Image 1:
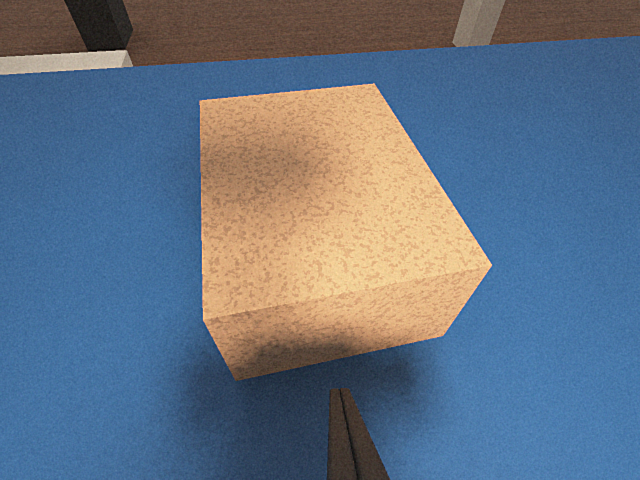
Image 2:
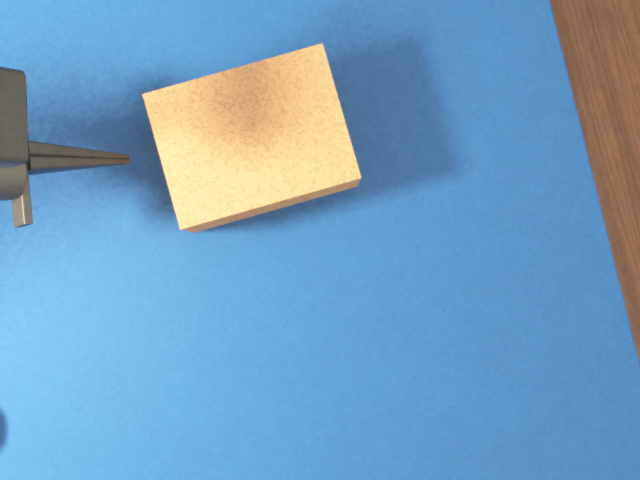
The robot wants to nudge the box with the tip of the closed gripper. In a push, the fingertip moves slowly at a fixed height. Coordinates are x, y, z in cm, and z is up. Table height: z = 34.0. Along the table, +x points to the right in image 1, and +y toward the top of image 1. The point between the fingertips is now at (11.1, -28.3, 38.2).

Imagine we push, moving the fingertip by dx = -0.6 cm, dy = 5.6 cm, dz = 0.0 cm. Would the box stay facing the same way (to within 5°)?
Yes.
